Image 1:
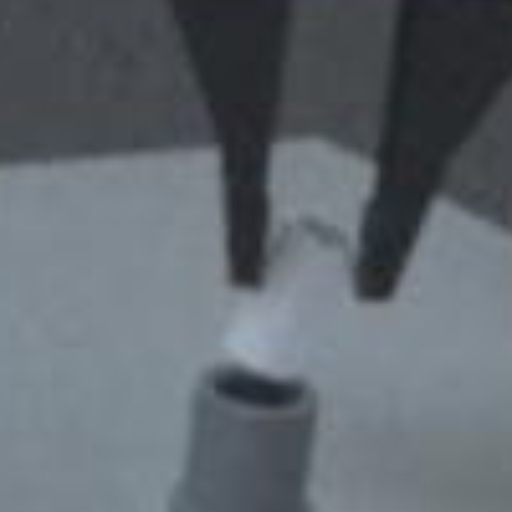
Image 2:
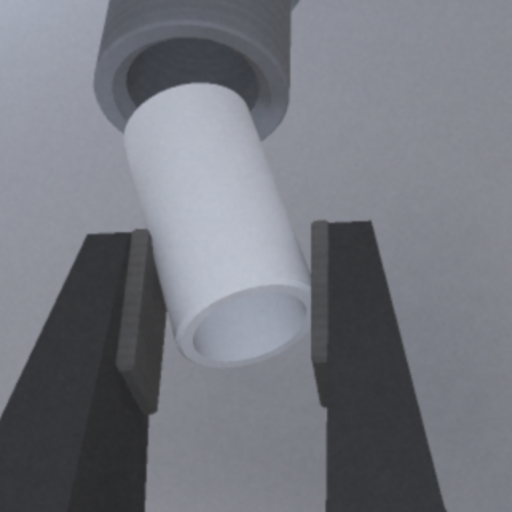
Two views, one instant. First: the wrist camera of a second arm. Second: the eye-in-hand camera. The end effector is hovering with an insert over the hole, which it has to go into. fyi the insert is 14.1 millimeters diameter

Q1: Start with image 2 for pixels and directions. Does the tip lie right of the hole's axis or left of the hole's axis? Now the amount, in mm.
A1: 0.0 mm
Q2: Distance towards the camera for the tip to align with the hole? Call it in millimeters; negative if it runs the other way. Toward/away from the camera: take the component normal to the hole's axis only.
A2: -0.5
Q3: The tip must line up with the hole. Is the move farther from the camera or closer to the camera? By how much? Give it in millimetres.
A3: Farther, 0.5 mm
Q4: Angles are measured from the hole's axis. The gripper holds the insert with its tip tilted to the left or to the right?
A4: The tip is tilted to the left.
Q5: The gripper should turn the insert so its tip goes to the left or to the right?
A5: So the tip goes to the right.
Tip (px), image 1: (261, 356)
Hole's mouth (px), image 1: (257, 387)
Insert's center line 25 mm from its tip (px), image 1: (321, 238)
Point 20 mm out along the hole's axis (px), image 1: (271, 284)
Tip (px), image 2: (187, 130)
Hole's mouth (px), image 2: (192, 96)
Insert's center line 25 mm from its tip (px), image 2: (246, 315)
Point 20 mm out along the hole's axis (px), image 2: (176, 235)
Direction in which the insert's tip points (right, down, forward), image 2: [-0.31, -0.71, 0.63]
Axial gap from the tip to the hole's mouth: 5.9 mm
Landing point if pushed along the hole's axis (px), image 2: (192, 92)
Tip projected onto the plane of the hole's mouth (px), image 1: (257, 386)
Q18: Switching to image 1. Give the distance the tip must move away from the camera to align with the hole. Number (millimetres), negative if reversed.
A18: -0.5
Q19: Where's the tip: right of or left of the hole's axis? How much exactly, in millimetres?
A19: 0.0 mm
